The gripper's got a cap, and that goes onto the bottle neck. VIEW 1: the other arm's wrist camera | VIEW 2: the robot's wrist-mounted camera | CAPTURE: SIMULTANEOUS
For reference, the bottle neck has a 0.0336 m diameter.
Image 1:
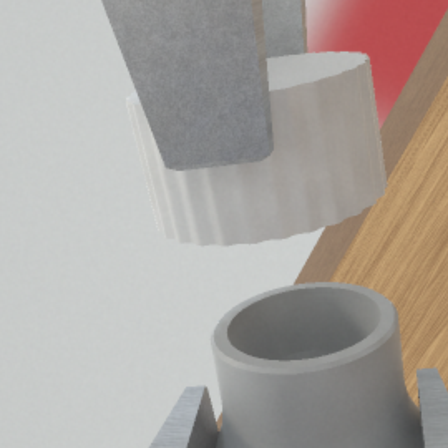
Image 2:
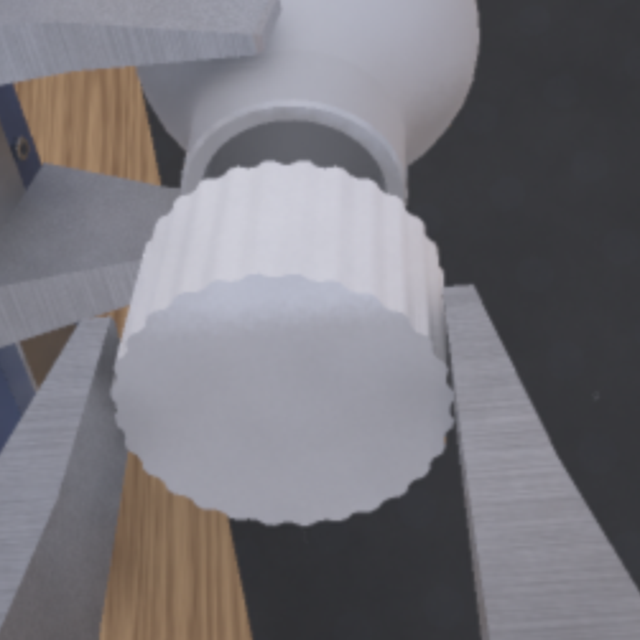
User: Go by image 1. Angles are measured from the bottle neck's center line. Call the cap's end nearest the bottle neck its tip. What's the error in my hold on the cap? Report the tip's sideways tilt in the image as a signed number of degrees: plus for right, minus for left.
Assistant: 3°
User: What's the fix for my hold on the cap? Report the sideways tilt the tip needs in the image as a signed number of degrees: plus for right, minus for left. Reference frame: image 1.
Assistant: -3°
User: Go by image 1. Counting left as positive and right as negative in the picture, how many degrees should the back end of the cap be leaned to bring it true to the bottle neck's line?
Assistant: -3°
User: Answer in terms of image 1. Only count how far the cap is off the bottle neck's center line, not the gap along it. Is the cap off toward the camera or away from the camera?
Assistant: away from the camera
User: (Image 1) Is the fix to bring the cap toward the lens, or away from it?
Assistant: Toward the lens, 1.6 mm.
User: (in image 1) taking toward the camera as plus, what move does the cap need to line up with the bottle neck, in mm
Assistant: +1.6 mm
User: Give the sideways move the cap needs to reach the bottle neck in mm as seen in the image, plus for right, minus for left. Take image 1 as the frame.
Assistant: +2.5 mm
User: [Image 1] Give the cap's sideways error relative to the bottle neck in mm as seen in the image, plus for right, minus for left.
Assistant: -2.5 mm
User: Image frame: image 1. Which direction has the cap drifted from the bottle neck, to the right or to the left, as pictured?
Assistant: It has drifted to the left.
